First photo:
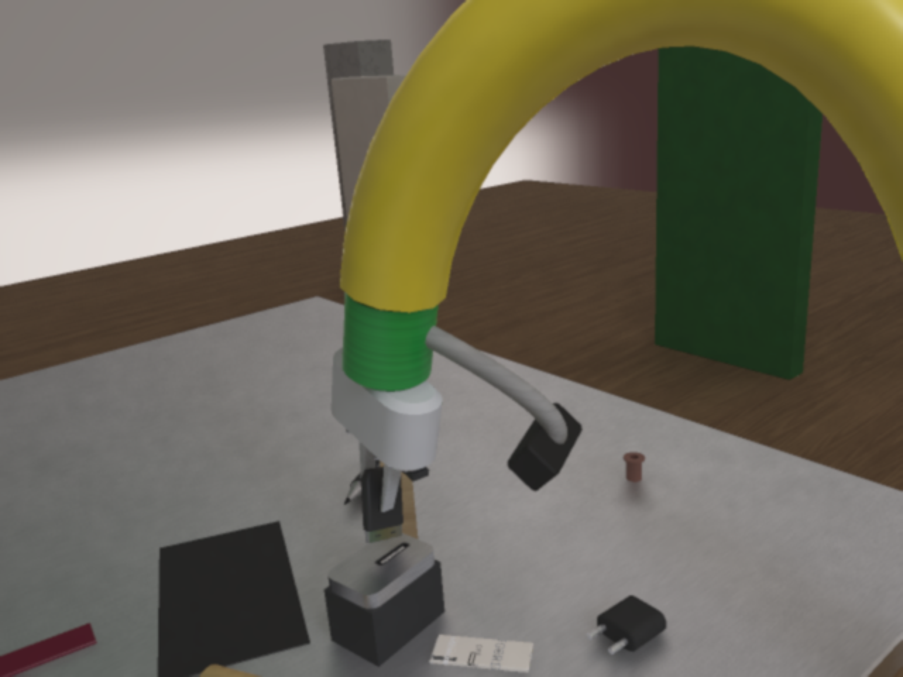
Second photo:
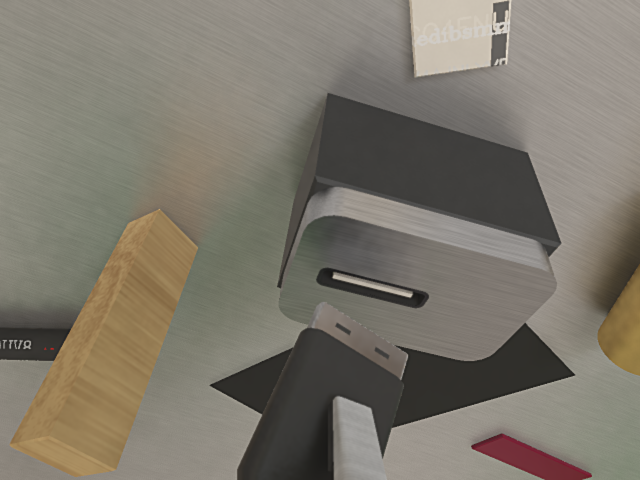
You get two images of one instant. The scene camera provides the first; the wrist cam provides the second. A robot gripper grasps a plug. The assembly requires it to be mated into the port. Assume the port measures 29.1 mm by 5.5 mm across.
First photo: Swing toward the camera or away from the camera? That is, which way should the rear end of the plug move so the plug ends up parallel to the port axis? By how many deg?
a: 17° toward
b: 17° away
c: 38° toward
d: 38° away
a
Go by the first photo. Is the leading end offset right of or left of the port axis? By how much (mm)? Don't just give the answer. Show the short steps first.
Leading end at (384, 539), port at (392, 553)
Gap along the axis ≈ 9.3 mm
Pushed straight in, it lands at (385, 550)
Its miss has a component of 6.7 px left
Scale that way ≈ 1.42 px/mm
Offset = 6.7 / 1.42 = 4.7 mm
Final answer: 4.7 mm left
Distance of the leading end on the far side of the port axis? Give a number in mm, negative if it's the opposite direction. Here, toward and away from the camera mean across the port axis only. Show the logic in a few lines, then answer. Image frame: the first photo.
The first photo: leading end at (384, 539), port at (392, 553)
The second photo: leading end at (363, 330), port at (372, 288)
Let g be the gap along the axis, d the offset away from the first photo's camera, and s the offset to the right in the first photo
s ≈ -4.7 mm
In the first photo it looks 10.7 mm out along the axis: 0.84 g + 0.55 d = 10.7
In the second photo it looks -2.5 mm across the axis (right is positive): -0.88 d - 0.47 s = -2.5
Solving: g = 9.2 mm, d = 5.4 mm
Final answer: 5.4
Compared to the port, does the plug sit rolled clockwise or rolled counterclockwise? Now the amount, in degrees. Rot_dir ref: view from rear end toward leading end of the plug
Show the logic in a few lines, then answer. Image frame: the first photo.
Across its leading end, its midline runs from (366, 543) to (401, 535)
Matched to the port, that would run from (369, 544) to (398, 534)
So it's rolled about 14° clockwise
Final answer: 14° clockwise
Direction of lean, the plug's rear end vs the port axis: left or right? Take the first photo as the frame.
Right
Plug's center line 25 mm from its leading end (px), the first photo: (382, 504)
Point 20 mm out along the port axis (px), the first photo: (389, 529)
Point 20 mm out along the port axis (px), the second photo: (372, 351)
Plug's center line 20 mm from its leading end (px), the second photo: (337, 398)
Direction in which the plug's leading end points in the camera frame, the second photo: [0.36, -0.73, 0.58]
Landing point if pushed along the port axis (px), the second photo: (363, 303)
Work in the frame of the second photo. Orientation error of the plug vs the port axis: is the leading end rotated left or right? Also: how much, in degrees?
17° right
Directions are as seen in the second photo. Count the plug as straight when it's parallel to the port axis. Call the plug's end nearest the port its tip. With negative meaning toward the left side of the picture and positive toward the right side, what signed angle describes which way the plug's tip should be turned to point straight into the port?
-17°
